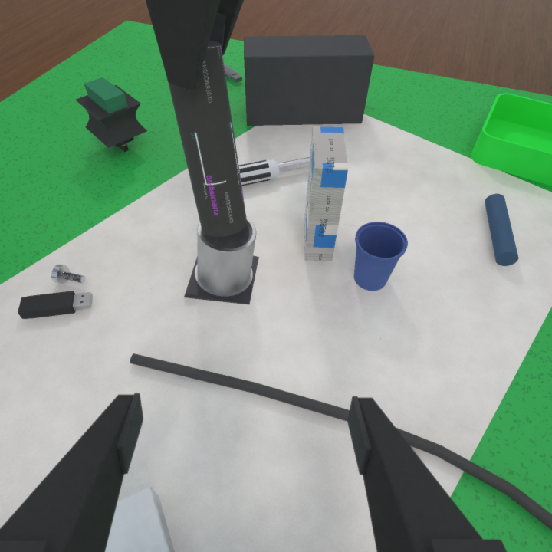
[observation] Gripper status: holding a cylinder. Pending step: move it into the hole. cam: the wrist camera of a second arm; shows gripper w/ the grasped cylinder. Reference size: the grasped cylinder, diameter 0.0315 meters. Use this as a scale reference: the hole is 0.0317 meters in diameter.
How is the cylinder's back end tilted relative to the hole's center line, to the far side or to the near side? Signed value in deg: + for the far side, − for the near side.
13

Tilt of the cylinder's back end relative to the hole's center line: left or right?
Left
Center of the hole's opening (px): [227, 229]
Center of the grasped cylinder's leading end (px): [224, 223]
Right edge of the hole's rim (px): [249, 231]
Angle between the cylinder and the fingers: 22 deg
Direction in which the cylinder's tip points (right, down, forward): [0.09, 0.78, 0.63]
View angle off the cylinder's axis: 59 deg
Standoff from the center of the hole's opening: 0.5 cm
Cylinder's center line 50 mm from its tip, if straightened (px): [227, 164]
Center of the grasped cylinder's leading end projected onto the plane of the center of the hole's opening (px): [223, 228]
